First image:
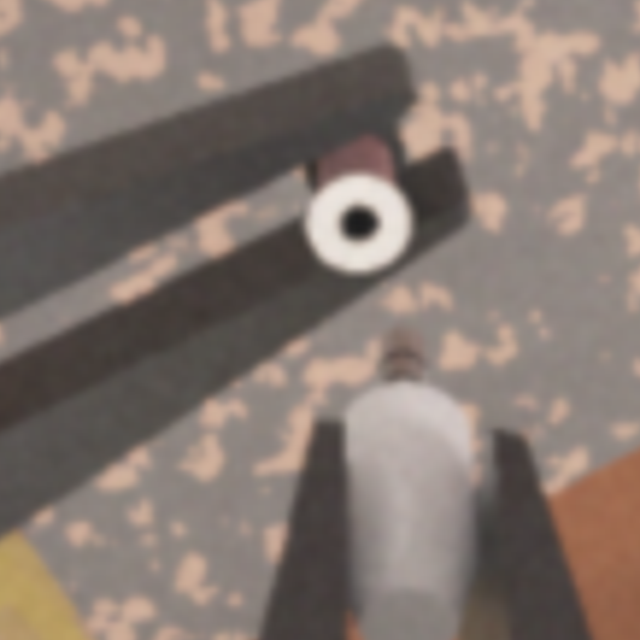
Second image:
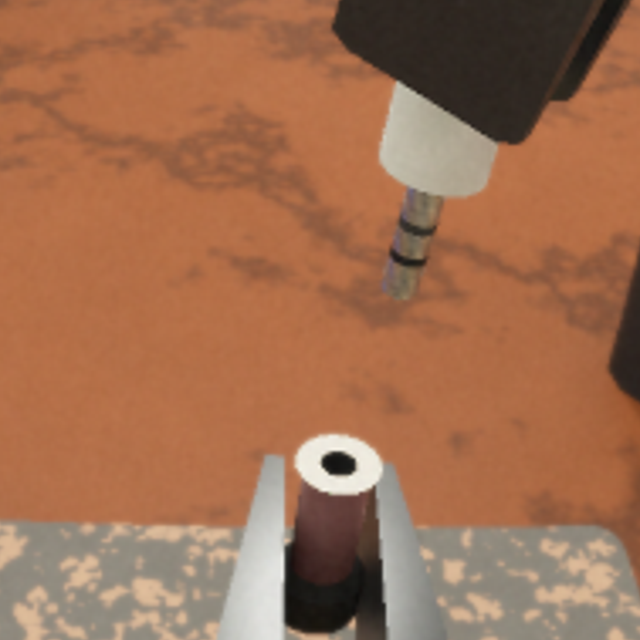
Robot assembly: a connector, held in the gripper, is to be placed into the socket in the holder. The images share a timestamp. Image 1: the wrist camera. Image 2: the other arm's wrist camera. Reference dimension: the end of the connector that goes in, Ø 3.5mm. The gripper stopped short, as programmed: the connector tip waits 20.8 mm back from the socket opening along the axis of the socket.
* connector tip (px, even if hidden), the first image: (401, 341)
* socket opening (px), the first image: (358, 223)
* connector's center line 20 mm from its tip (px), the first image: (405, 485)
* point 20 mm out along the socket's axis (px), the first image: (366, 315)
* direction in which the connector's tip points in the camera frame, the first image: [0.06, -0.44, 0.90]
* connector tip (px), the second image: (398, 292)
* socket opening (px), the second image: (339, 464)
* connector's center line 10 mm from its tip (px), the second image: (423, 203)
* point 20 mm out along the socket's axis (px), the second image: (366, 305)
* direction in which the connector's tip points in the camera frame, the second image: [-0.13, 0.75, 0.65]
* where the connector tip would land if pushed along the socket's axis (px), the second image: (366, 455)
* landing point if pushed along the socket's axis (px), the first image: (389, 243)
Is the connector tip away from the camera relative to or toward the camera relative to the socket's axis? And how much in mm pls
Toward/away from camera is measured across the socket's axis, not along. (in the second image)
2.0 mm away
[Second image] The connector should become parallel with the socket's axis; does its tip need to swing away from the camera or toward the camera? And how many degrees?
3.6° toward
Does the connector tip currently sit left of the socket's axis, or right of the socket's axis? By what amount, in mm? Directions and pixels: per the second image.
2.7 mm right
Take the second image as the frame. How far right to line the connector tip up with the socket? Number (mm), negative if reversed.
-2.7
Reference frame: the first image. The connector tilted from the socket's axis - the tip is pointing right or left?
right
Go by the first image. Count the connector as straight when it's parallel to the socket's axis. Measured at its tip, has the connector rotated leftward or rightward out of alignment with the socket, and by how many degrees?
Rightward, 2.6°
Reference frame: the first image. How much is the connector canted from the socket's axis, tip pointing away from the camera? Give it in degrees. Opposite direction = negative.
-5.3
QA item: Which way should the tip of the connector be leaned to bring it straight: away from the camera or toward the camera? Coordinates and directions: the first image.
The tip should be leaned 5.3° away from the camera.
